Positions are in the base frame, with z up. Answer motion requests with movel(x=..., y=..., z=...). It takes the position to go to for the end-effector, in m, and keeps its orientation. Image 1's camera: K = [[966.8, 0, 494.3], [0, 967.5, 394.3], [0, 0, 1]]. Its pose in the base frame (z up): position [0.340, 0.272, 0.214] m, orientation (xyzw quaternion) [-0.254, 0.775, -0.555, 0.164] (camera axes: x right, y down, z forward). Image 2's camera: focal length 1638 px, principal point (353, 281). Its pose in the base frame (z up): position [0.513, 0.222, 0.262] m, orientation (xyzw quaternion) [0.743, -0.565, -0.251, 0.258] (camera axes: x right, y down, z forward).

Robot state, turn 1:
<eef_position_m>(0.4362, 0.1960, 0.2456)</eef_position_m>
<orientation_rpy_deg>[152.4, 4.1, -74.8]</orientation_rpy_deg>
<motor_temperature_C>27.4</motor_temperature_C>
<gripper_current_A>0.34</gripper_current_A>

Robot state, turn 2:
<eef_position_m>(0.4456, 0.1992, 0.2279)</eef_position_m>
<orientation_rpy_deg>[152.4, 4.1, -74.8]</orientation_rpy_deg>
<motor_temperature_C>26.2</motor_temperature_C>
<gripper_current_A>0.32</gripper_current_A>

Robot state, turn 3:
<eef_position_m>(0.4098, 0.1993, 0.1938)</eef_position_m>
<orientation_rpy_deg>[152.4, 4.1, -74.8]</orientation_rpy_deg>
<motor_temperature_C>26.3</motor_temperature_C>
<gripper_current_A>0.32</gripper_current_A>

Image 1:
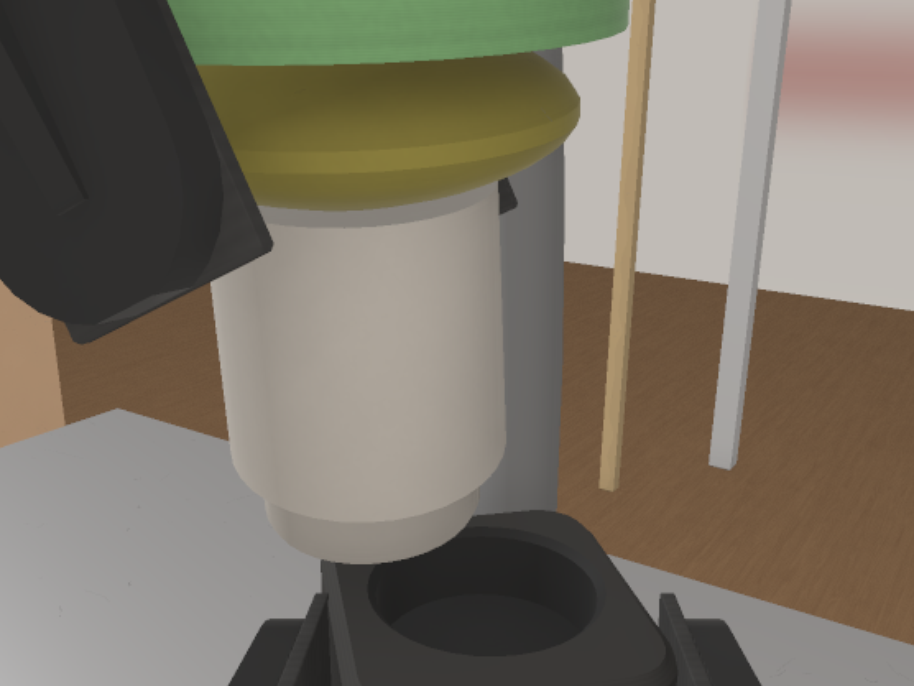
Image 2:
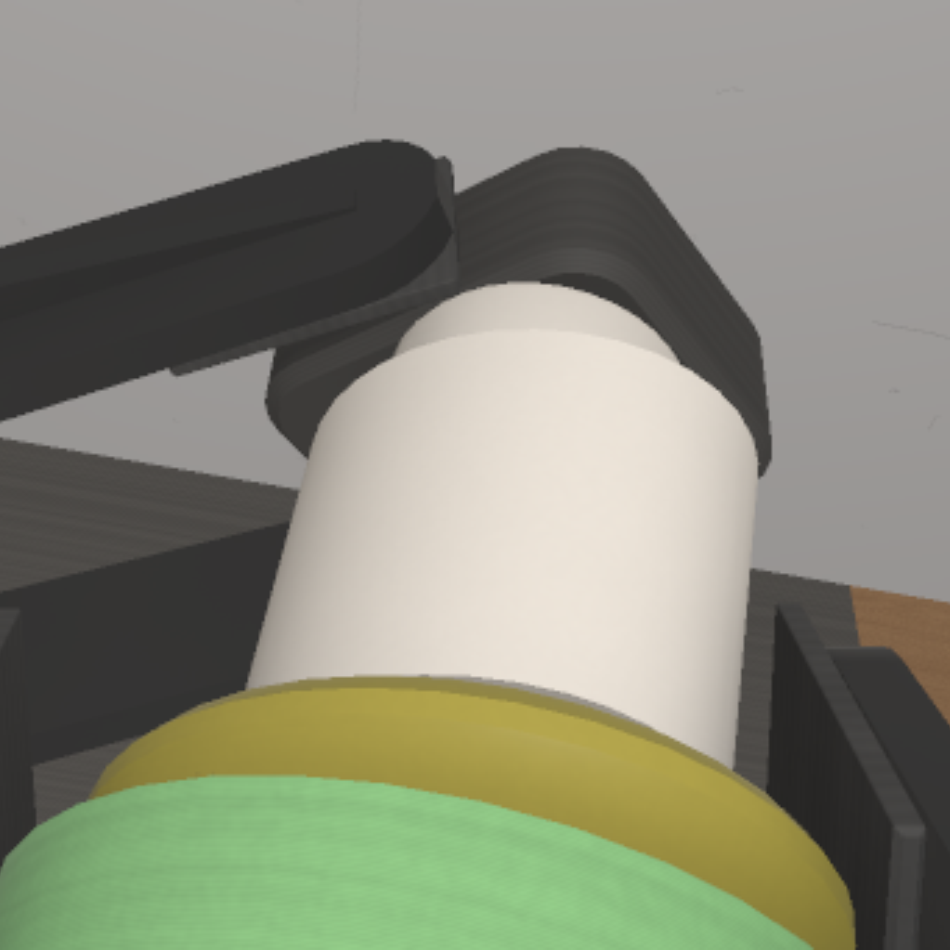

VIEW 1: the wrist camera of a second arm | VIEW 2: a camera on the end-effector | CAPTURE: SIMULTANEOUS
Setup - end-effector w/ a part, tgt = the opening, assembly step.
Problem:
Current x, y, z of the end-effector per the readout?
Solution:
(0.4098, 0.1993, 0.1938)
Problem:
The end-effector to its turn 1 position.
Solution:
movel(x=0.4362, y=0.1960, z=0.2456)
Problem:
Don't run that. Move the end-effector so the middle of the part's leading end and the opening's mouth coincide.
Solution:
movel(x=0.3950, y=0.1953, z=0.1857)
